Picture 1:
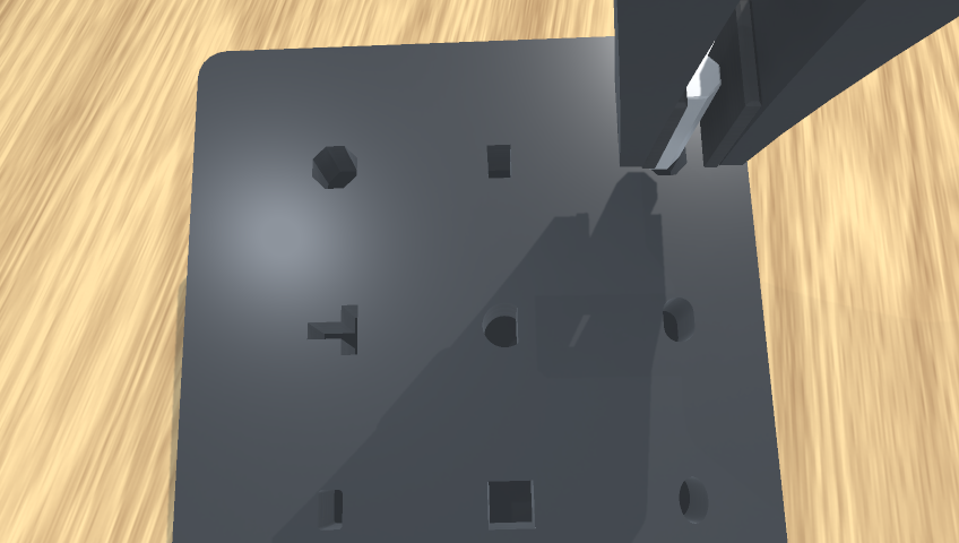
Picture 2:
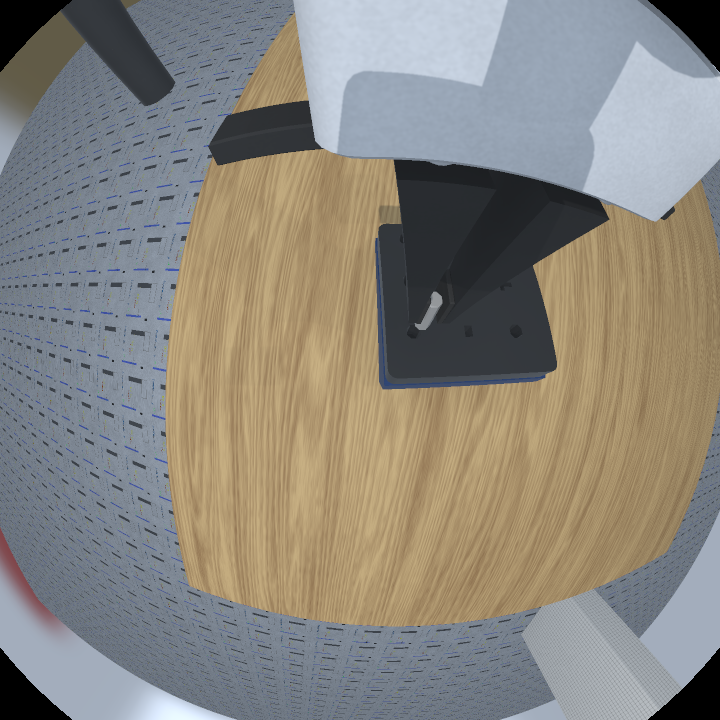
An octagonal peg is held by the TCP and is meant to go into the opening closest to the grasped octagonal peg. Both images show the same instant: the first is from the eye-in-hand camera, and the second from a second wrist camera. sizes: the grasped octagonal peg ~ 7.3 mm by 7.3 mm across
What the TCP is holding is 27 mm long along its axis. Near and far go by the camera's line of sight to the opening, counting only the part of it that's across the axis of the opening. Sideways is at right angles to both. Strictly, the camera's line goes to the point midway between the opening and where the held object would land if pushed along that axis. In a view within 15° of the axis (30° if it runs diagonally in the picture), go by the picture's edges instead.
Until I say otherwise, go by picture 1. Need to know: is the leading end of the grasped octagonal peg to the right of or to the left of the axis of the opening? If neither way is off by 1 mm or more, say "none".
left

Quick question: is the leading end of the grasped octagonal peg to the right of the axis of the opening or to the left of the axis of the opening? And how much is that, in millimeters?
left, 2 mm

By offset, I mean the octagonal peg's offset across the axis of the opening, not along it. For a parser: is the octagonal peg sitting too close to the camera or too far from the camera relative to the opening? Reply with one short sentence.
It is too close to the camera.

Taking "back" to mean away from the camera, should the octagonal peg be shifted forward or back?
back

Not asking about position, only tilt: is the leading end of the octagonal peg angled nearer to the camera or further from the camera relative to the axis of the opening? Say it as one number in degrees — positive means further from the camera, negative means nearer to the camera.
-1

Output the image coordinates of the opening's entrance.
[665, 155]

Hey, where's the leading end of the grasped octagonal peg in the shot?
[656, 150]

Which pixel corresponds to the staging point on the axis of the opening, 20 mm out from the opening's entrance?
[690, 109]

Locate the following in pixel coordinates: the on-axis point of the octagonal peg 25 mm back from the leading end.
[690, 82]

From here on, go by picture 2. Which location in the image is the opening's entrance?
[413, 331]

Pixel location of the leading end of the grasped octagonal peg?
[421, 323]

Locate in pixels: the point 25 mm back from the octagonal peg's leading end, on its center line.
[432, 301]

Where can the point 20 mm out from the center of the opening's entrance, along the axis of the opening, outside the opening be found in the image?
[421, 315]

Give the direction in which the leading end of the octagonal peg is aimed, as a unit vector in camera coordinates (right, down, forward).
[0.02, 0.24, 0.97]

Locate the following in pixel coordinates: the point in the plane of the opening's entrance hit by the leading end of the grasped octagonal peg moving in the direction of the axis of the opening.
[419, 328]

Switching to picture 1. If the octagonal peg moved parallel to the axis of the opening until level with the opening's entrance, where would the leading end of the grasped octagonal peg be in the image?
[649, 164]
